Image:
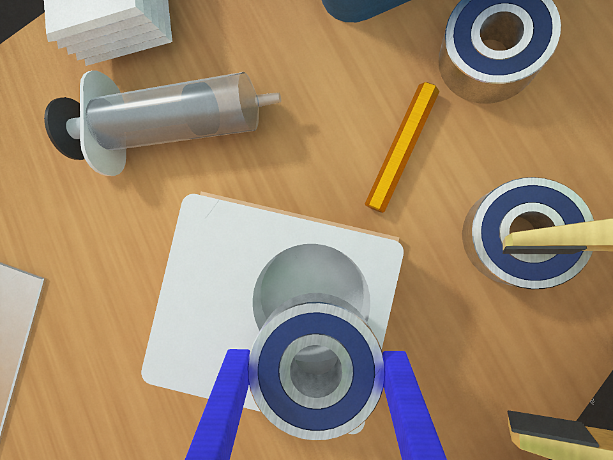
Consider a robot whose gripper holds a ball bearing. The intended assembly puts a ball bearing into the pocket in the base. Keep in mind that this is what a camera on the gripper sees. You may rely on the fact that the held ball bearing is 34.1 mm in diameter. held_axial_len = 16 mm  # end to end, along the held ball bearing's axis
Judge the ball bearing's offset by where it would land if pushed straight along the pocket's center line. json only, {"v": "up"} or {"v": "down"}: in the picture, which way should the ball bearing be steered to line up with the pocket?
{"v": "up"}
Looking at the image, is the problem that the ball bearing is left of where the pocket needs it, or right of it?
It's right of it.
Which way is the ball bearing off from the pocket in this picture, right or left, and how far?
Right, 1 mm
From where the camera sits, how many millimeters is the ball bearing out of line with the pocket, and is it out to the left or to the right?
1 mm, to the right
